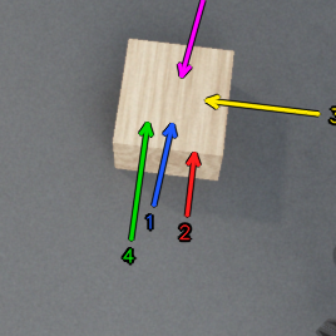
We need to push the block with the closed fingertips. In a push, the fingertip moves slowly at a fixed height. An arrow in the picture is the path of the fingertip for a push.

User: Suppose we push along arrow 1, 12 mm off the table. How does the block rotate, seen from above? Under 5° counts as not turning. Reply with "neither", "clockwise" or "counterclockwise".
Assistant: neither
